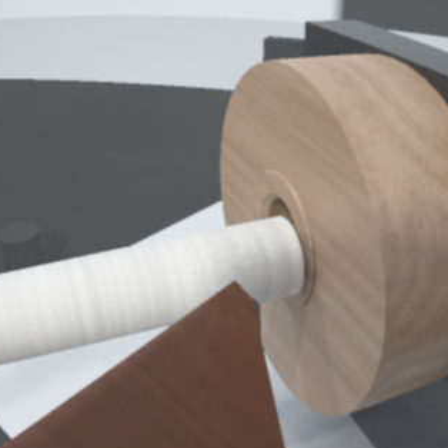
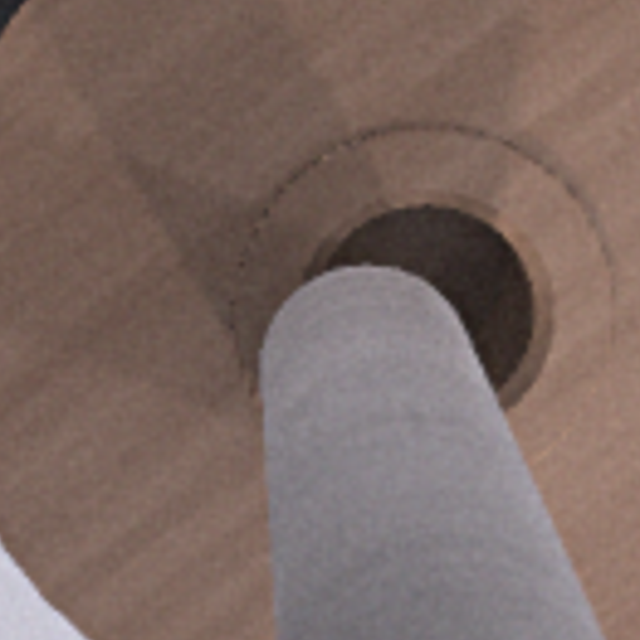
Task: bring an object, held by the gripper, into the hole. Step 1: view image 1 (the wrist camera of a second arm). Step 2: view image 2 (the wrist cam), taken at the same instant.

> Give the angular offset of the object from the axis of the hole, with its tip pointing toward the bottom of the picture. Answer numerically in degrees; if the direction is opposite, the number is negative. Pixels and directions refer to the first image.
0
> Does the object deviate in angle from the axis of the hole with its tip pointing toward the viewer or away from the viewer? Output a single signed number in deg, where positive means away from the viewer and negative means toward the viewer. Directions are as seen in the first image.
0
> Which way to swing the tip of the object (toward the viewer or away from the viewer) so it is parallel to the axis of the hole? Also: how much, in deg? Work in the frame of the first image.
0°
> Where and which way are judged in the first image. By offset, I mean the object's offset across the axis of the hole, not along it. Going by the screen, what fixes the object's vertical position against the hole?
Bring it higher
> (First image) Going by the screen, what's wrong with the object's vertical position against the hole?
It's low
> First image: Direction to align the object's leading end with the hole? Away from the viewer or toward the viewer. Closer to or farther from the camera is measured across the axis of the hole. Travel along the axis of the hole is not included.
Away
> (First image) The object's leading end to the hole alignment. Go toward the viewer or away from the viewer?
Away
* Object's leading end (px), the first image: [285, 255]
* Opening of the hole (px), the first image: [278, 240]
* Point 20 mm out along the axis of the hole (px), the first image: [211, 254]
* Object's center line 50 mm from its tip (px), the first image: [102, 296]
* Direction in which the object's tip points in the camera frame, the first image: [0.92, -0.20, 0.34]
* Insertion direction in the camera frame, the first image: [0.92, -0.20, 0.34]
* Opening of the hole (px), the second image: [426, 318]
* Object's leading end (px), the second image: [366, 367]
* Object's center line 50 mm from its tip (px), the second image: [408, 538]
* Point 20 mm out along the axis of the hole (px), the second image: [447, 370]
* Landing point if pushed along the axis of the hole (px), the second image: [365, 363]
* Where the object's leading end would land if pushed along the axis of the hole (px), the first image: [291, 254]
